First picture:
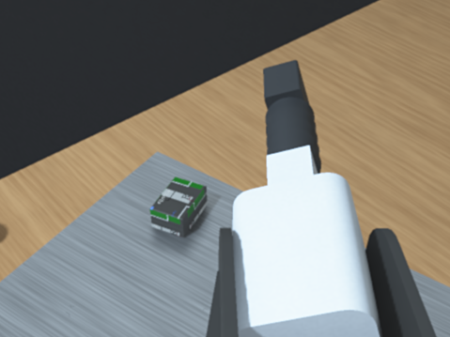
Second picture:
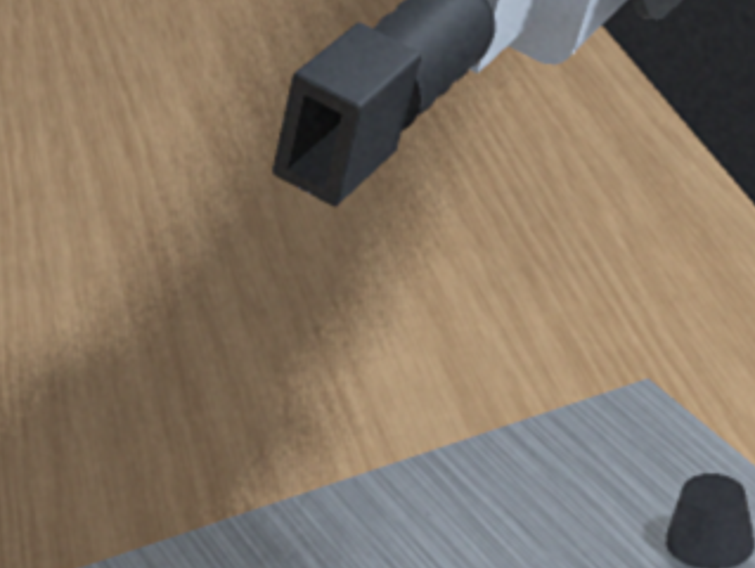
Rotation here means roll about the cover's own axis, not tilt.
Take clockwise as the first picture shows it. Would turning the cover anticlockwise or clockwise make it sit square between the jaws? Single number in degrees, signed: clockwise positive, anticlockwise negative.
20

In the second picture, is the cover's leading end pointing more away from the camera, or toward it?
Toward

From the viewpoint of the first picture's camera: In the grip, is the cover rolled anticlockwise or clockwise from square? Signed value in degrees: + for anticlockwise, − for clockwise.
20

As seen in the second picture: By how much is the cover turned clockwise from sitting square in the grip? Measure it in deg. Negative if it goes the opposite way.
20

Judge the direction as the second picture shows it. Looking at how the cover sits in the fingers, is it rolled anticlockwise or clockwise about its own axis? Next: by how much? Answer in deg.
20° clockwise
